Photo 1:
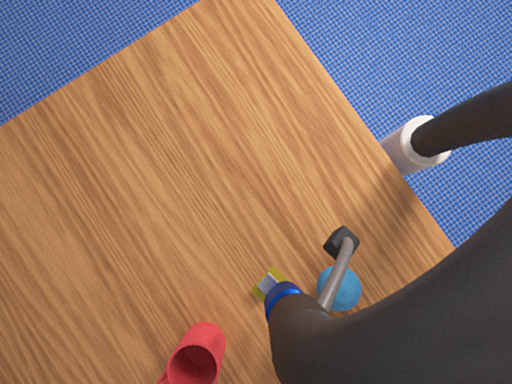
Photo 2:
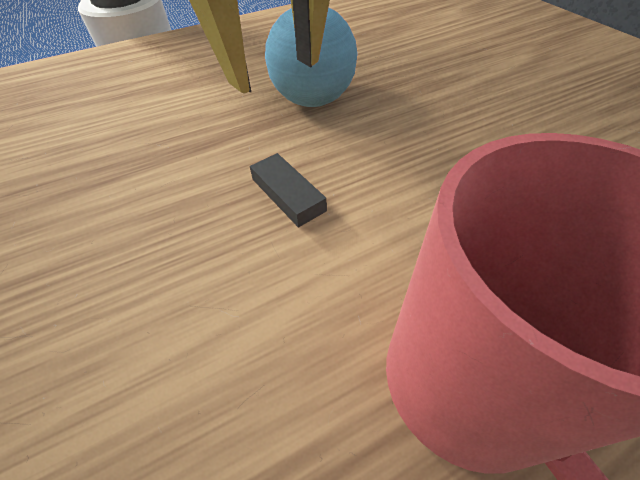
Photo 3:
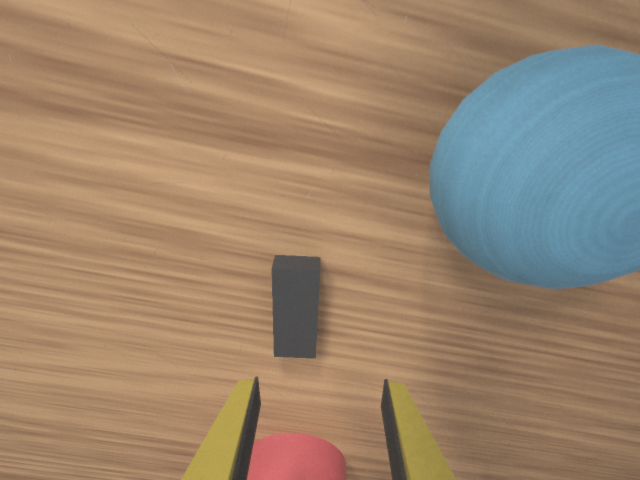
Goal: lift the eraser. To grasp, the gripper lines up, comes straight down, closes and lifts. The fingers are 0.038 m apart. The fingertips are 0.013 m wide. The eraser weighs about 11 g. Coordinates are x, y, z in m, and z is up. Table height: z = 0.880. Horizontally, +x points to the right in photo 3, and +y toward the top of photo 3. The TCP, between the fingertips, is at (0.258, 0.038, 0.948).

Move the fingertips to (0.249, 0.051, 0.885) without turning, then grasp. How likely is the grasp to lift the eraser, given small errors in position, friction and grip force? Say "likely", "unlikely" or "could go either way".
could go either way

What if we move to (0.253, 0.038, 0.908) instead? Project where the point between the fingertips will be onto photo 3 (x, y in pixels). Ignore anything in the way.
(311, 309)

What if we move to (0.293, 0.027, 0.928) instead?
(416, 368)

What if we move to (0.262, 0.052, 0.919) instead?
(334, 296)
